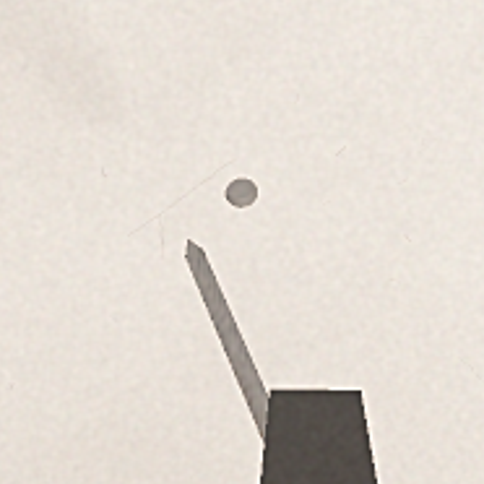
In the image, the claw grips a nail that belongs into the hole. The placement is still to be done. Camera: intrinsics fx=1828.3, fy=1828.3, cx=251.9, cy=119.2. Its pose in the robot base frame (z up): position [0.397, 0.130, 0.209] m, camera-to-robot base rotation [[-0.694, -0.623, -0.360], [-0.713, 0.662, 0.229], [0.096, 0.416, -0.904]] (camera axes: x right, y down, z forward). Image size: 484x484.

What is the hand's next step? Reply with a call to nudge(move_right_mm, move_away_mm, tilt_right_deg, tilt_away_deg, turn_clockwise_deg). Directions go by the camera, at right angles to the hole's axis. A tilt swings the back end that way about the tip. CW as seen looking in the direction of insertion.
nudge(6.8, 1.7, -8, -2, 0)
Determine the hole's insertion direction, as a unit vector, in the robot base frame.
[0.00, 0.00, -1.00]
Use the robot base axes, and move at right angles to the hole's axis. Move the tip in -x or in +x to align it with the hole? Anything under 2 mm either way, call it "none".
-x
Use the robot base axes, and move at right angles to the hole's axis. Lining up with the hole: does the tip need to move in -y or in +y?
-y
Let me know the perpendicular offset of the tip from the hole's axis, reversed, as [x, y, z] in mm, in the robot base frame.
[-5.4, -4.4, 0.0]
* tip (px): (188, 240)
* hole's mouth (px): (241, 192)
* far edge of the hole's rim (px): (243, 207)
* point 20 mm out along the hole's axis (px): (258, 277)
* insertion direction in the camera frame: [-0.10, -0.42, 0.90]
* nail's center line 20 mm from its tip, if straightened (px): (201, 336)
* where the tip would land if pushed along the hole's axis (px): (181, 189)
